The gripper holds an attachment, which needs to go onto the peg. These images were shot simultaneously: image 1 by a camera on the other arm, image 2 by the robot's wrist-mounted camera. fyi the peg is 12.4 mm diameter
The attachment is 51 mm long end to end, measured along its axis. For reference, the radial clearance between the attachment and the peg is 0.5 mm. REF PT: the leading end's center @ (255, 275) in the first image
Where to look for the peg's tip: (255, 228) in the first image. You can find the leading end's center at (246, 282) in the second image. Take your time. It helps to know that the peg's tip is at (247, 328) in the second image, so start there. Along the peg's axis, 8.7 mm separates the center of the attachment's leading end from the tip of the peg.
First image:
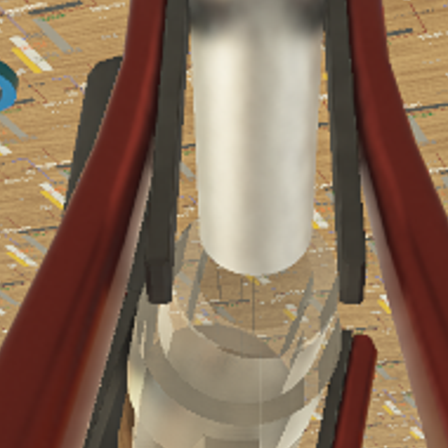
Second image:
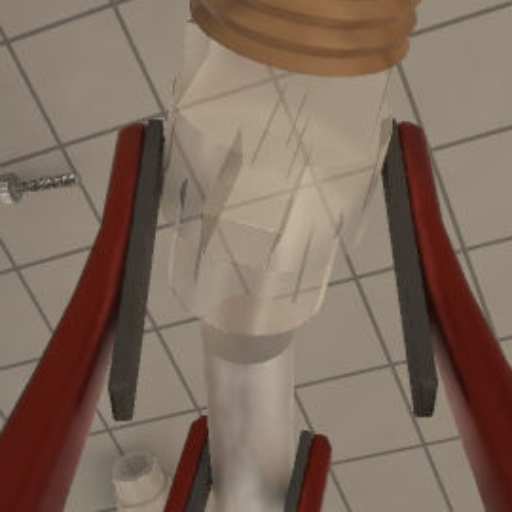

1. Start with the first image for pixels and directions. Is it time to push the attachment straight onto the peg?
No. Tilt the attachment's back end 8.8° right and 7.1° to the near side, pivoting on its leading end. Then guide it straight on.

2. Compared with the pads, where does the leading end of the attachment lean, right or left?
Right
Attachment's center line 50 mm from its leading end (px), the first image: (201, 442)
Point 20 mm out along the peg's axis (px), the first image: (255, 331)
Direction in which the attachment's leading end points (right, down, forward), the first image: [0.17, -0.64, -0.75]
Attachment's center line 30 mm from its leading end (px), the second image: (289, 76)
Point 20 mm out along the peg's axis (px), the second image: (244, 215)
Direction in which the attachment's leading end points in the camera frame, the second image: [-0.19, 0.81, 0.56]
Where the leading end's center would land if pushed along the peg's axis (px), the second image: (247, 328)
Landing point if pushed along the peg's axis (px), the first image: (255, 228)

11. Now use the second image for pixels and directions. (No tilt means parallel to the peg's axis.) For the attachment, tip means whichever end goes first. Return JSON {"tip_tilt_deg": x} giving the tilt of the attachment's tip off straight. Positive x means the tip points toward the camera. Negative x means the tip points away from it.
{"tip_tilt_deg": 4.7}

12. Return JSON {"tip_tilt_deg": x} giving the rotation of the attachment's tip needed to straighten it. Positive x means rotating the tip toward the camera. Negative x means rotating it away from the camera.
{"tip_tilt_deg": -4.7}
